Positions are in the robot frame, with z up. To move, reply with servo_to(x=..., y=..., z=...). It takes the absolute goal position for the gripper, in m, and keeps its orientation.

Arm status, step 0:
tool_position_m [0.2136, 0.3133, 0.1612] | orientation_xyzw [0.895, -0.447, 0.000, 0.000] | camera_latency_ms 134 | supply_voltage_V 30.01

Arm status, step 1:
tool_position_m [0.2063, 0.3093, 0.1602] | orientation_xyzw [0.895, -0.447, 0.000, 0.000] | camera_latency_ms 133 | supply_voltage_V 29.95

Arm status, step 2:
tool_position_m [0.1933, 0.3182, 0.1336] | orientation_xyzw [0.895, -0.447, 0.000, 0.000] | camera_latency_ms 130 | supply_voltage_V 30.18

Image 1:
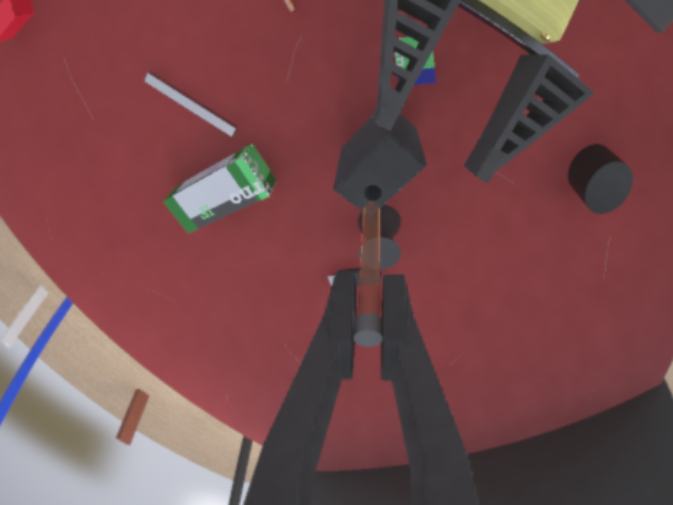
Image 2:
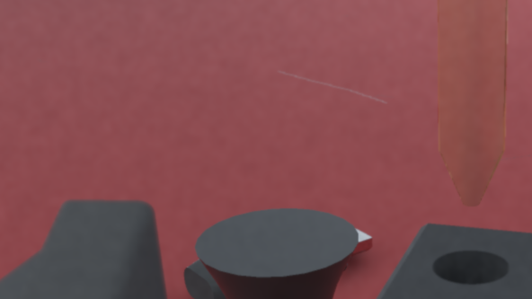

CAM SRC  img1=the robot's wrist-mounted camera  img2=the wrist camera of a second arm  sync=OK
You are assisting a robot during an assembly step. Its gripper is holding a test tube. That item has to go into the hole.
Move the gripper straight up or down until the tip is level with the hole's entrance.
servo_to(x=0.1933, y=0.3182, z=0.1248)
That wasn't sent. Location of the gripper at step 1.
[0.2063, 0.3093, 0.1602]
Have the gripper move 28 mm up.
servo_to(x=0.1933, y=0.3182, z=0.1616)
